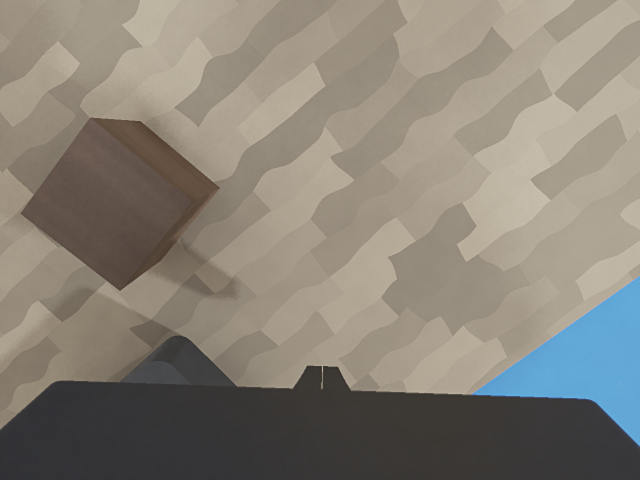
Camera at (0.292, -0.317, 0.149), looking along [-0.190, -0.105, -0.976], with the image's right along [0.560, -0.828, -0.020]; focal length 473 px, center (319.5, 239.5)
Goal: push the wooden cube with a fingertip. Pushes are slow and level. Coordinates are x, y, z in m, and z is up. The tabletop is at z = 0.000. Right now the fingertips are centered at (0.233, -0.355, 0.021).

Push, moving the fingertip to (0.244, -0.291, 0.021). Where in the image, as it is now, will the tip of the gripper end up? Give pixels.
(155, 225)

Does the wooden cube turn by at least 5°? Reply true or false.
false

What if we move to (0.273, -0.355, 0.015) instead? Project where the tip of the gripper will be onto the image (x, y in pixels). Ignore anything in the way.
(398, 263)
